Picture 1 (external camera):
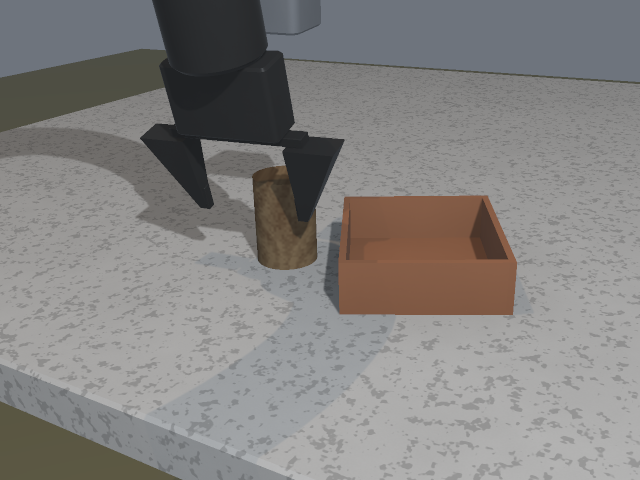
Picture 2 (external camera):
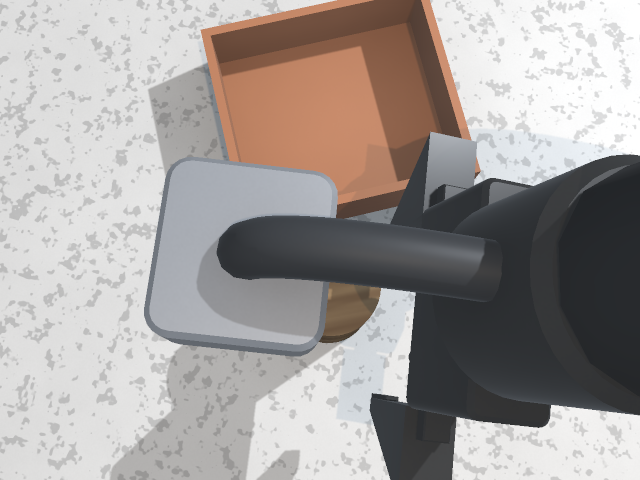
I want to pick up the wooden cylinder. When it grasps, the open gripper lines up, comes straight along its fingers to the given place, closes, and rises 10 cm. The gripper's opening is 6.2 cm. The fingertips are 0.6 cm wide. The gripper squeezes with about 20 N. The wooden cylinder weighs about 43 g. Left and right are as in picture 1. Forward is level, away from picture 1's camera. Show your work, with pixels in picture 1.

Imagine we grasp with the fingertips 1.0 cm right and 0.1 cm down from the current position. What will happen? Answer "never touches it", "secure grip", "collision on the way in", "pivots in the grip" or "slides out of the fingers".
Open fingertips: [228, 208] and [316, 219]
Their height above the table: 3.8 cm
Way in: clear.
The fingers overlap it by 0.9 cm from their tips.
They meet a corner or a slope.
That's too steep for friction to hold.
Answer: slides out of the fingers
